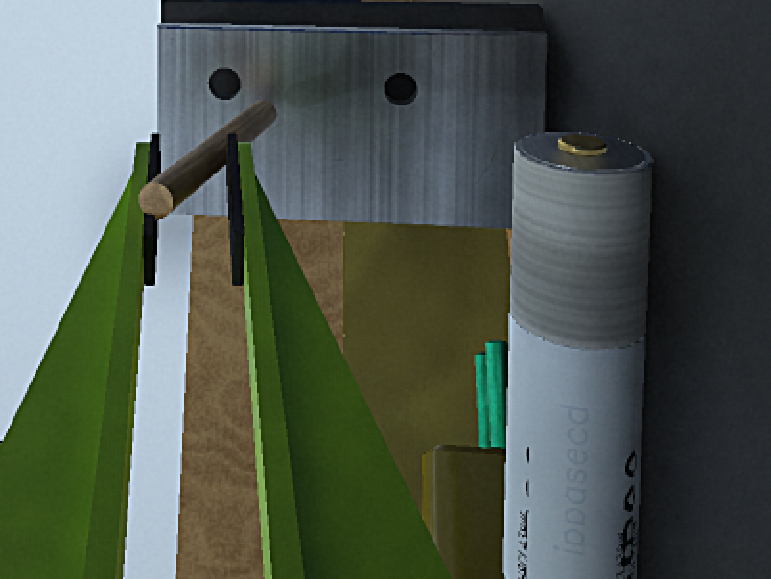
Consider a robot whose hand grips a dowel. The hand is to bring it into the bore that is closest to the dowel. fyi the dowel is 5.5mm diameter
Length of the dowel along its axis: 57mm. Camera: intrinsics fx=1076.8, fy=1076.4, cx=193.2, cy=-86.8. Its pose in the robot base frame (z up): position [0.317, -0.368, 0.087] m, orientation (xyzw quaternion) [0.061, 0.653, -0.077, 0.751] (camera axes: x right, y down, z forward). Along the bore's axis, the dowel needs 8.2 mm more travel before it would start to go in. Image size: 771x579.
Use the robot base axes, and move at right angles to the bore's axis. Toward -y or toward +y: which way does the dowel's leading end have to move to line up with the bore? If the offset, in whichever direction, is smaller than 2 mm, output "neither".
-y
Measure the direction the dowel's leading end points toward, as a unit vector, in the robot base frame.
[0.95, -0.24, -0.21]
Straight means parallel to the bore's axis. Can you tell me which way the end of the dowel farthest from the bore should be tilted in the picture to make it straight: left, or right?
Right
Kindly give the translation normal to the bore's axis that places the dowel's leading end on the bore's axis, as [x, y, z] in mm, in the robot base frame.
[-1.0, -3.7, 8.6]
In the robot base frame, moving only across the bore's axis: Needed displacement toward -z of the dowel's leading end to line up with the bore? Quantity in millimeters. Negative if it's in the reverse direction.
-9
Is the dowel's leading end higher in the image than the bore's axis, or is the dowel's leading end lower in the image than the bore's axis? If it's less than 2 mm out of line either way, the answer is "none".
lower
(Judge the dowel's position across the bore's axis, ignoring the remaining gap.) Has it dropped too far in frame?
Yes
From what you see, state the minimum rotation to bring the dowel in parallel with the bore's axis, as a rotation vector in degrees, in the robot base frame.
[-3, -11, 0]
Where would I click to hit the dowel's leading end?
(263, 113)
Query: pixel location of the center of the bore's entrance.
(224, 83)
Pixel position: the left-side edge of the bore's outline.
(208, 83)
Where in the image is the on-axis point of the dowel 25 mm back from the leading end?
(223, 145)
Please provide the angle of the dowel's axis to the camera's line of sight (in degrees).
21
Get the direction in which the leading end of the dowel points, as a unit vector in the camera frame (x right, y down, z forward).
[0.34, -0.05, 0.94]
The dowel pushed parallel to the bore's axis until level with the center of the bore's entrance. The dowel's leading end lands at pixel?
(266, 103)
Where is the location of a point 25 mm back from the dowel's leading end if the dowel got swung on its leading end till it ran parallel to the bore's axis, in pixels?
(252, 148)
